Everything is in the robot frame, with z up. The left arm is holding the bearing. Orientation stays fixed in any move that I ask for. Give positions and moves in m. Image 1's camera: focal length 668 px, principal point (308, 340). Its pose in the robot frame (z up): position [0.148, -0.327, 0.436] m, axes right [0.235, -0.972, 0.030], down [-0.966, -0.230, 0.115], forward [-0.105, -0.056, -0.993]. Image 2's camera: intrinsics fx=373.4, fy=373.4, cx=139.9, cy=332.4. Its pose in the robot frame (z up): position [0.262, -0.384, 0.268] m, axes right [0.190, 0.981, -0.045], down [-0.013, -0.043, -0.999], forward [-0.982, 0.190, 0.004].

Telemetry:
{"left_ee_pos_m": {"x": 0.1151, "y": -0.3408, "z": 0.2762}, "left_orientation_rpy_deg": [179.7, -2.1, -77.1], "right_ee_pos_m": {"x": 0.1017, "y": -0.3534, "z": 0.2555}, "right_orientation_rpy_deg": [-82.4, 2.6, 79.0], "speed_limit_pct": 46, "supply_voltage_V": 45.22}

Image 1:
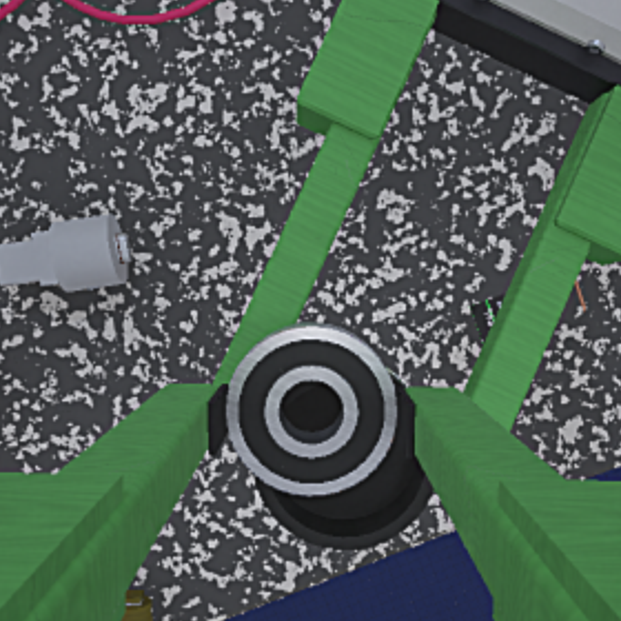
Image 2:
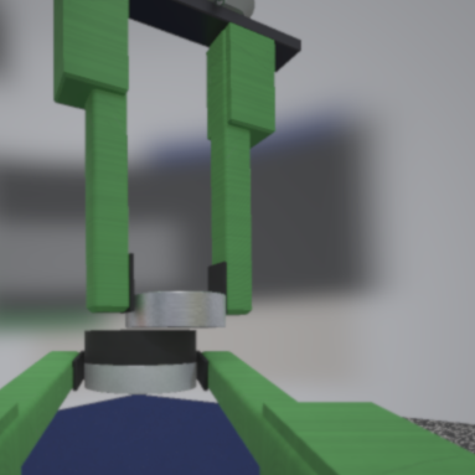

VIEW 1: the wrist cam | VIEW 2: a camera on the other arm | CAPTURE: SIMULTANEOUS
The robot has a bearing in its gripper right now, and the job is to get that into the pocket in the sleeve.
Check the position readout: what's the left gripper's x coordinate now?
0.1151 m
